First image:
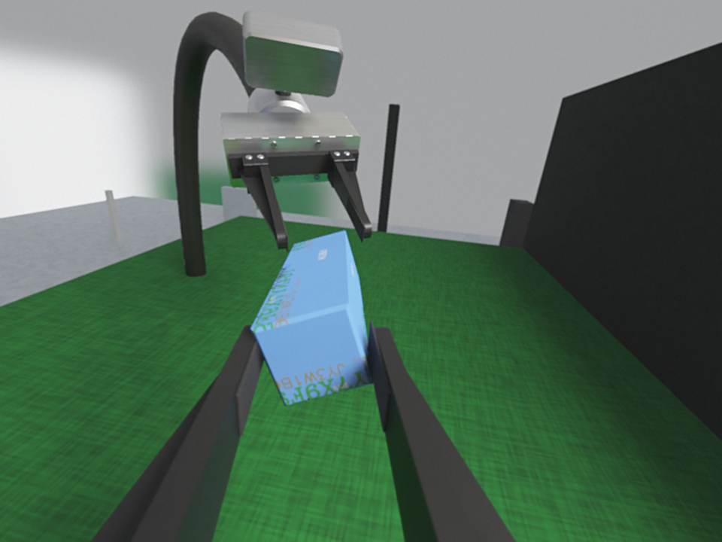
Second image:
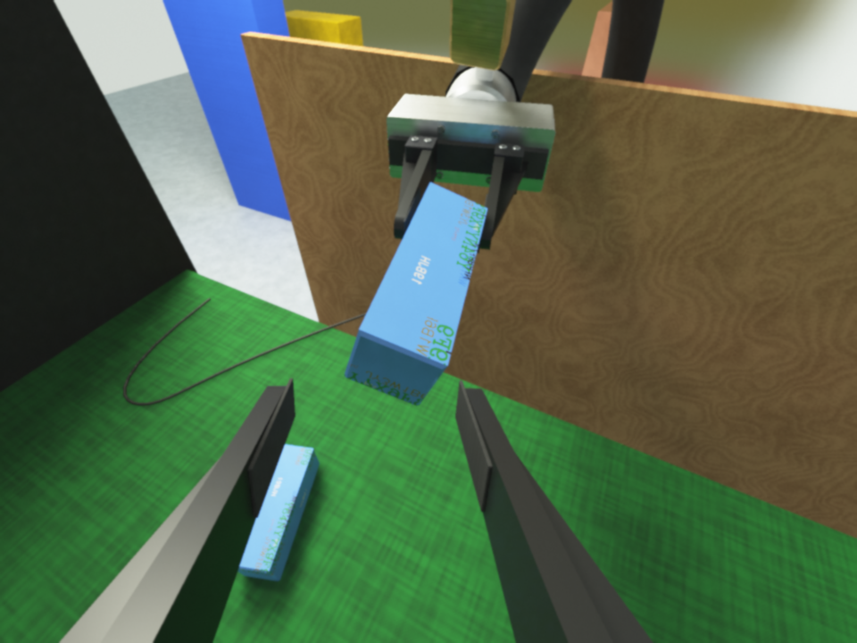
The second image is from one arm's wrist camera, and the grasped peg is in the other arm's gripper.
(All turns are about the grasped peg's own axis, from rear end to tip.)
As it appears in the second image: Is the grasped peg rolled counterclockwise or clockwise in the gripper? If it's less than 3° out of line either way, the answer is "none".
Clockwise

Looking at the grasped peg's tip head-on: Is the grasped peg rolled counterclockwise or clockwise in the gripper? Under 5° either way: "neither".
Clockwise
